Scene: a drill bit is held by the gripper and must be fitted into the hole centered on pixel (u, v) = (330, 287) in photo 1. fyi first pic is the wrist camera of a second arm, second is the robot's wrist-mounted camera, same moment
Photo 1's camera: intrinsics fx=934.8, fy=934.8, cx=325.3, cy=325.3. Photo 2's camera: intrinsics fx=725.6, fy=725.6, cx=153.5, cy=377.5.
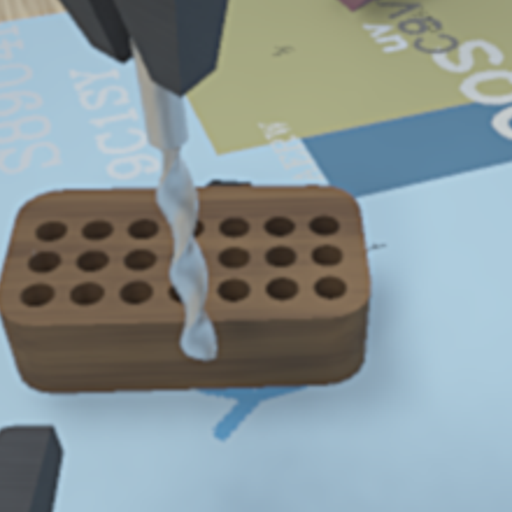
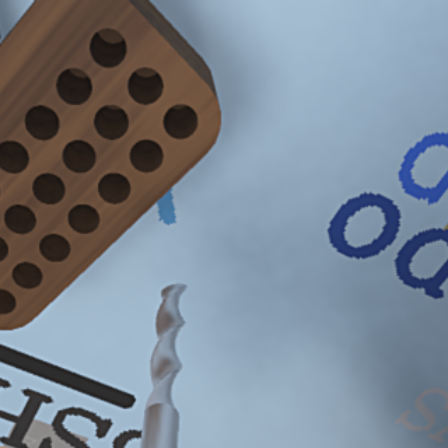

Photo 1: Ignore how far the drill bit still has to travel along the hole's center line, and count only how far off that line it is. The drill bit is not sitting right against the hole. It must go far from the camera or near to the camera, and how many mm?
Far from the camera, by 27.1 mm.

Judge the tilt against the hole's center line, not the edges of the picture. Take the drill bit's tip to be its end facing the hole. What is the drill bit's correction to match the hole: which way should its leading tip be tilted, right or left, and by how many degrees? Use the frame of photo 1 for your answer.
Left, 2 degrees

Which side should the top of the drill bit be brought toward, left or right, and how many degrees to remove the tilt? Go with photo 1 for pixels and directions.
Right, 2°

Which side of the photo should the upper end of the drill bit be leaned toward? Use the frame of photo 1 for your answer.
The right.

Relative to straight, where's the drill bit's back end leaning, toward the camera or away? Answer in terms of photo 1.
It's leaning away from the camera.

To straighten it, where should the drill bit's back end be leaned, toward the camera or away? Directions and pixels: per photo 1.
It should be leaned toward the camera.

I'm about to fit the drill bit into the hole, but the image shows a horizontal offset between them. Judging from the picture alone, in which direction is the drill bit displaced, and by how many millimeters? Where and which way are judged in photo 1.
Left, 29.1 mm.
